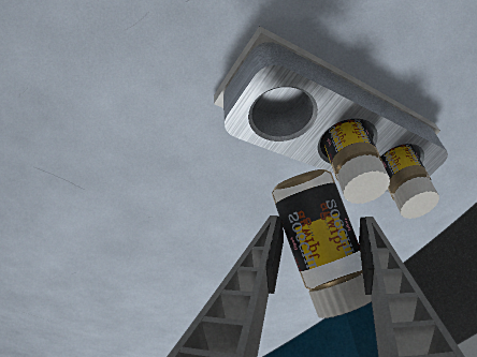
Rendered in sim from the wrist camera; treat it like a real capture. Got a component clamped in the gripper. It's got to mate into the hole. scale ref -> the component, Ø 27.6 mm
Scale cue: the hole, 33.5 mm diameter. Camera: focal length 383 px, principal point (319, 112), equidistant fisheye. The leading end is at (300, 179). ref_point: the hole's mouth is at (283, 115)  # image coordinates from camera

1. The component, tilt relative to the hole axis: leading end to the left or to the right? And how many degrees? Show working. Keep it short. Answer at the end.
Leading end at (300, 179)
50 mm back along its center line: (340, 287)
If it were straight, that would be at (327, 280)
The difference has a component of 11.2 px to the right
At about 2.58 px/mm, that's 11.2 / 2.58 = 4.3 mm
Its tail end leans asin(4.3 / 50) = 5° that way, so its leading end points to the left
Answer: 5° left
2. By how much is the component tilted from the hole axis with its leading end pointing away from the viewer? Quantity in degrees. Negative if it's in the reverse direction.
-30
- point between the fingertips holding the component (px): (321, 229)
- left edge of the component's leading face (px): (274, 188)
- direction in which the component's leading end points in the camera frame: [-0.34, -0.88, 0.32]
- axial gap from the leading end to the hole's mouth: 48.0 mm
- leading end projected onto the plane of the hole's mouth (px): (283, 112)
